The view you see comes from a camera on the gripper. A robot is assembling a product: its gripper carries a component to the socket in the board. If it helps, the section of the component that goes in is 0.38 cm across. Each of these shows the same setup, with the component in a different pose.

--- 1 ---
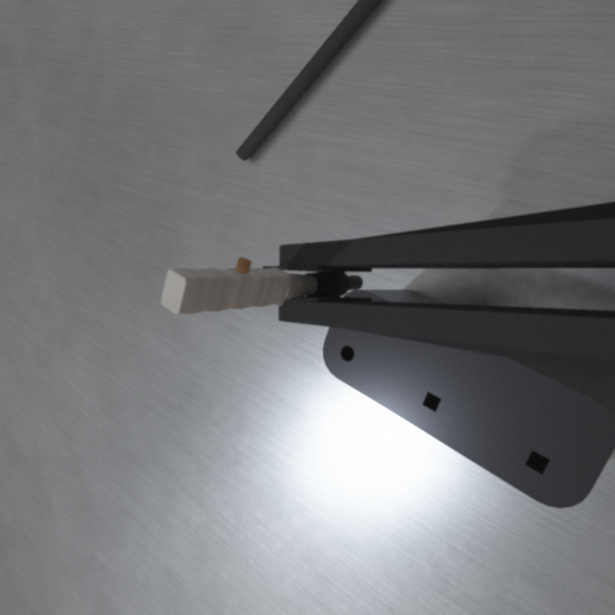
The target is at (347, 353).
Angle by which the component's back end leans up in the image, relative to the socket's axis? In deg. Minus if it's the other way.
-2
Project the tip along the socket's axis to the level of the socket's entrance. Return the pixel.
(369, 282)
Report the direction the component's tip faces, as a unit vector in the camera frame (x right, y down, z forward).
[0.59, -0.07, 0.80]

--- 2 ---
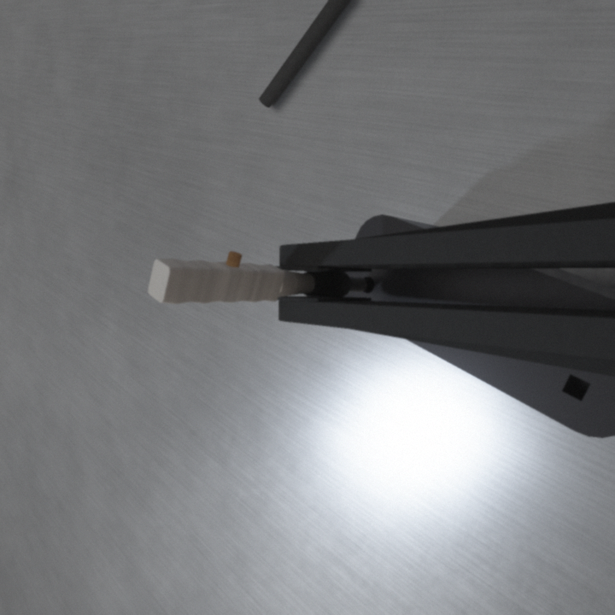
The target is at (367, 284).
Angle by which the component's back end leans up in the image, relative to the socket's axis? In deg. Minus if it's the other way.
0
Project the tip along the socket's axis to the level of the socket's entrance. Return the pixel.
(367, 284)
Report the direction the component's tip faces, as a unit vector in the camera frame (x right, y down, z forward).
[0.65, -0.03, 0.76]

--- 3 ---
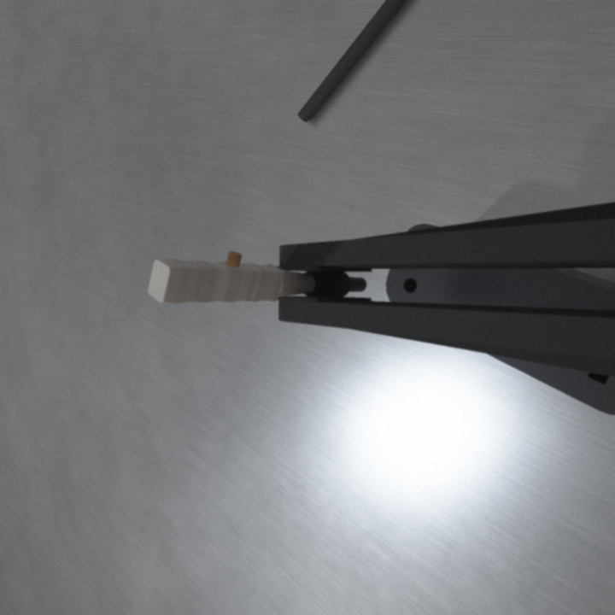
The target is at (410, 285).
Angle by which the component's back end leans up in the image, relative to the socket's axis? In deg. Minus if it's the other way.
0
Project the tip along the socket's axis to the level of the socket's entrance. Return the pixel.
(410, 285)
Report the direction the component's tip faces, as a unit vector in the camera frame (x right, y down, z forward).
[0.65, -0.03, 0.76]

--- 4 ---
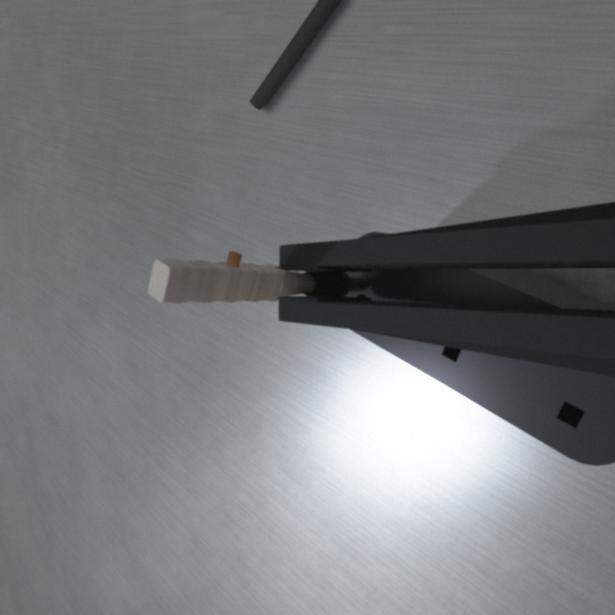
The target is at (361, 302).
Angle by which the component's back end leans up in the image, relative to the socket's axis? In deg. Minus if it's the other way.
2
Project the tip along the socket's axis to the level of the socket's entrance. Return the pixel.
(361, 284)
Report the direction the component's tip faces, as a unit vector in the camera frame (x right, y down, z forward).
[0.65, -0.03, 0.76]

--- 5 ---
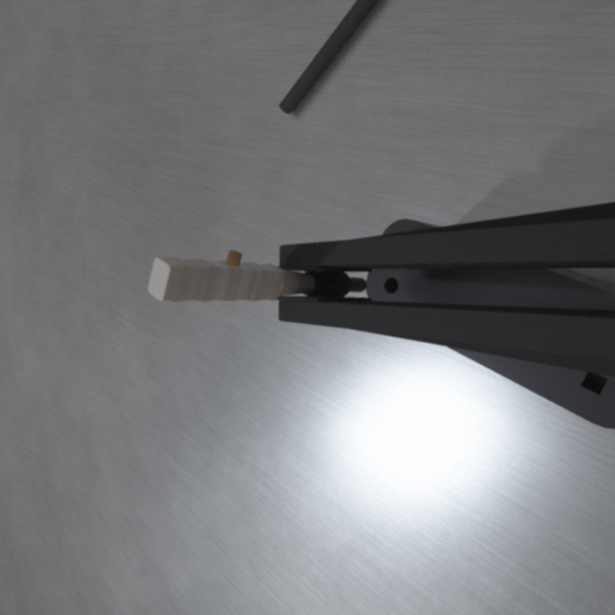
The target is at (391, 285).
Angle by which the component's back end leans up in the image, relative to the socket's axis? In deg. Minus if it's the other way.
0
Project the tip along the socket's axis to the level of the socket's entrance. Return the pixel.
(386, 285)
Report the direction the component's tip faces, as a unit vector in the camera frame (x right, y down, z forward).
[0.65, -0.02, 0.76]

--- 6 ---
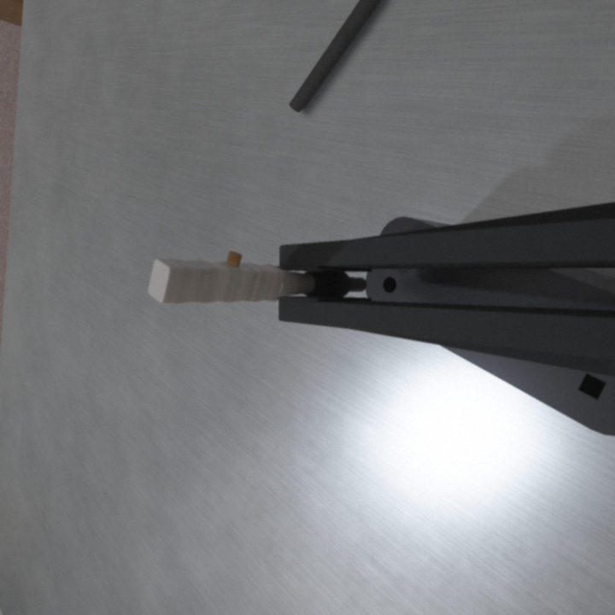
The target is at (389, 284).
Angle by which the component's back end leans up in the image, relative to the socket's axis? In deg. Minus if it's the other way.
0
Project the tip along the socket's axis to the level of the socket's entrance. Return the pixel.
(384, 284)
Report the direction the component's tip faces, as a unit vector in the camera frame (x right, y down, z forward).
[0.65, -0.03, 0.76]

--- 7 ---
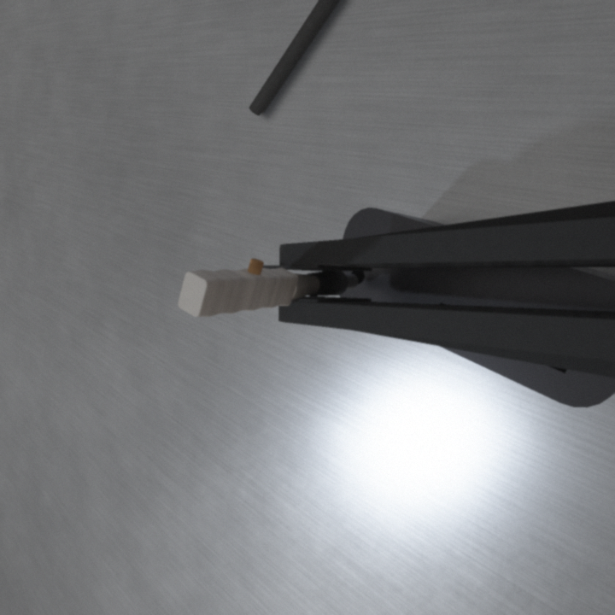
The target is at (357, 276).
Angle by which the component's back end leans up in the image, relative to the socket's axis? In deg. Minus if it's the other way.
-3
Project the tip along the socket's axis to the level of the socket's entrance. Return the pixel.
(361, 281)
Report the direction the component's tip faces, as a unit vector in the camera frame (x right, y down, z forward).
[0.51, -0.08, 0.85]
